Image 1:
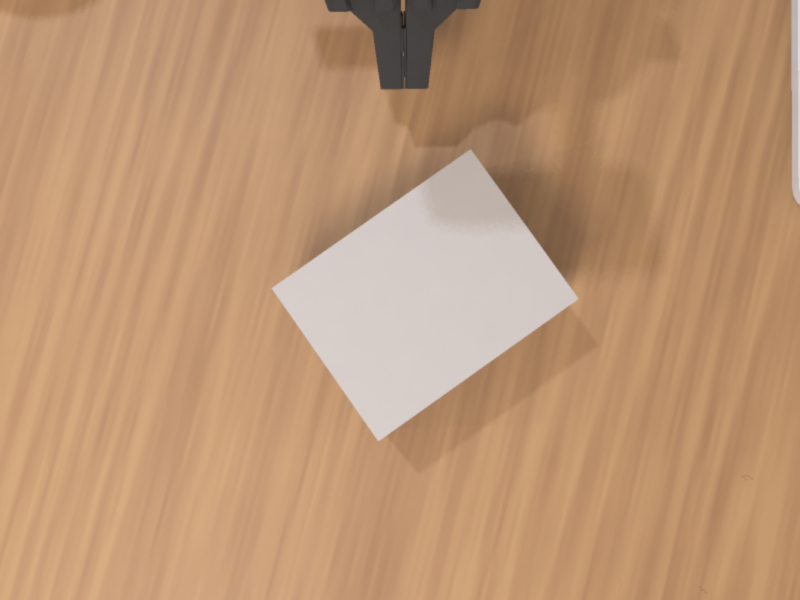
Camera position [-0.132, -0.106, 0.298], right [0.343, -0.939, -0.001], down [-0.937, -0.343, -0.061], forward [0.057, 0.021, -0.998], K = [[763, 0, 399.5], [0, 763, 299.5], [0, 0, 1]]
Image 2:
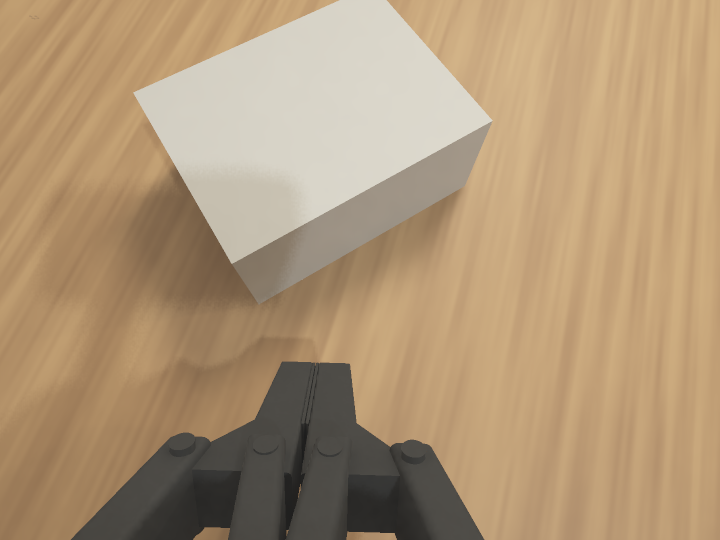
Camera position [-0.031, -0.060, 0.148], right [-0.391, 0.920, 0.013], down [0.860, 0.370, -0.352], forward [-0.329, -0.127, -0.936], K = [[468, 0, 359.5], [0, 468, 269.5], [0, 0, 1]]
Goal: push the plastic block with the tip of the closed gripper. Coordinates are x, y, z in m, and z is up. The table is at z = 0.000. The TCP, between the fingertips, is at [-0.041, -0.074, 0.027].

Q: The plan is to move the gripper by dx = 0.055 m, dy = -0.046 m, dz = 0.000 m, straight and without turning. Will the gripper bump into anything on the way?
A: No.

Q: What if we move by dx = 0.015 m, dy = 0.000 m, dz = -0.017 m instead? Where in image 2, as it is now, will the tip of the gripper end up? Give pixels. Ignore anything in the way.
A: [297, 444]

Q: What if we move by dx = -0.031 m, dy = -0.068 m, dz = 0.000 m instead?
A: [149, 192]

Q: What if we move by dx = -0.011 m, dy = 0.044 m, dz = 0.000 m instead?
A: [495, 416]

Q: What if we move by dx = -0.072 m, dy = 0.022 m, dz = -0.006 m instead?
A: [479, 196]

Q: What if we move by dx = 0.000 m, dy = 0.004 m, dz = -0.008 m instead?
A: [330, 394]

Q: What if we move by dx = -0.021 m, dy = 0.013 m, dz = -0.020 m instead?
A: [388, 344]
